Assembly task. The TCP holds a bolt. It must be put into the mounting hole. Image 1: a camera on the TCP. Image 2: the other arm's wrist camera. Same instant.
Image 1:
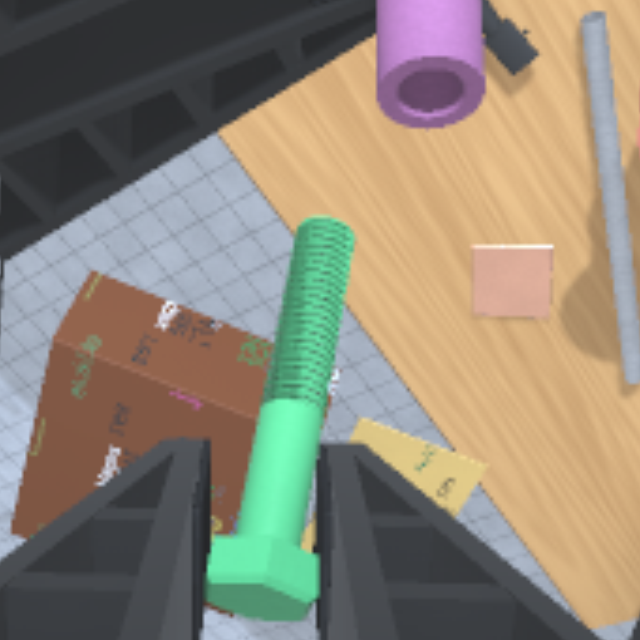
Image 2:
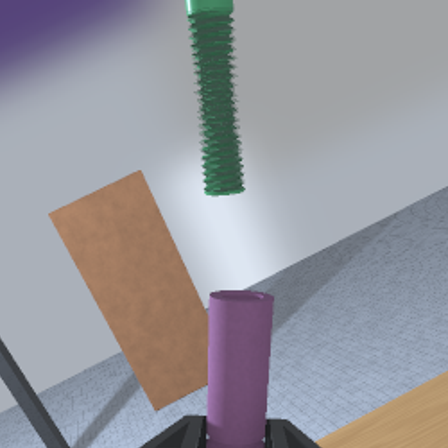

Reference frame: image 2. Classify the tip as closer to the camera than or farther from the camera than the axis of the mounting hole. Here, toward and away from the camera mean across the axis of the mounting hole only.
Closer
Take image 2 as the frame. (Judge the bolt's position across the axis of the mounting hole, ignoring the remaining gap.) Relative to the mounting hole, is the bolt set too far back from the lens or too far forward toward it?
Too far forward toward the lens, 10 mm.
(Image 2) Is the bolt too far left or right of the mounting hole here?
left
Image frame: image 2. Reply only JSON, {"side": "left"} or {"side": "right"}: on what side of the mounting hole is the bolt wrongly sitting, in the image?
{"side": "left"}
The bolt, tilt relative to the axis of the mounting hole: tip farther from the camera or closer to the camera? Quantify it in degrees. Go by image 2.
Farther, 6 degrees
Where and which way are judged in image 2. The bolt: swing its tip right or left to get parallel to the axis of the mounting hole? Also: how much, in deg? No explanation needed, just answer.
Left, 7 degrees
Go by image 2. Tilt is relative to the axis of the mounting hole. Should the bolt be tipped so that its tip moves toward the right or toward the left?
Its tip should move toward the left.
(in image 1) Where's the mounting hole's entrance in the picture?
(430, 93)
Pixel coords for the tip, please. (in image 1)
(325, 234)
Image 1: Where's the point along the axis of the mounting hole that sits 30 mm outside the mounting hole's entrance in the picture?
(438, 359)
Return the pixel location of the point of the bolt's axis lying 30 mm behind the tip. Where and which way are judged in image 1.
(273, 512)
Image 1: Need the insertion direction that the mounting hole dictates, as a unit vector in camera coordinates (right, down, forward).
[0.02, -0.94, 0.35]
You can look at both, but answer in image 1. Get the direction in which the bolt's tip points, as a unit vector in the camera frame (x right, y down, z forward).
[0.17, -0.90, 0.40]
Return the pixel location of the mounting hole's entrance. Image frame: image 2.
(241, 295)
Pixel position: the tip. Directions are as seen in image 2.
(224, 192)
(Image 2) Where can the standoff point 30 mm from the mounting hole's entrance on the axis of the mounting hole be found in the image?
(250, 87)
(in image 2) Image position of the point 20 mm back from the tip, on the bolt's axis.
(210, 16)
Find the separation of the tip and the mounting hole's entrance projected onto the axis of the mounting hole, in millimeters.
16 mm
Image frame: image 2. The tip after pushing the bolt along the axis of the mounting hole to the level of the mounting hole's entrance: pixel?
(221, 307)
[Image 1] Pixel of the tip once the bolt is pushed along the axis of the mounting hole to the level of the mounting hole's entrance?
(326, 99)
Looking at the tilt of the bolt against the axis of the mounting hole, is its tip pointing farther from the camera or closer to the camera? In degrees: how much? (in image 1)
Farther, 4 degrees
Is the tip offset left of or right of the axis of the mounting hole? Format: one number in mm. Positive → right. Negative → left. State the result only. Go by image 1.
-10
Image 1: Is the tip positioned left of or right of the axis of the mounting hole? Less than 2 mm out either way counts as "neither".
Left
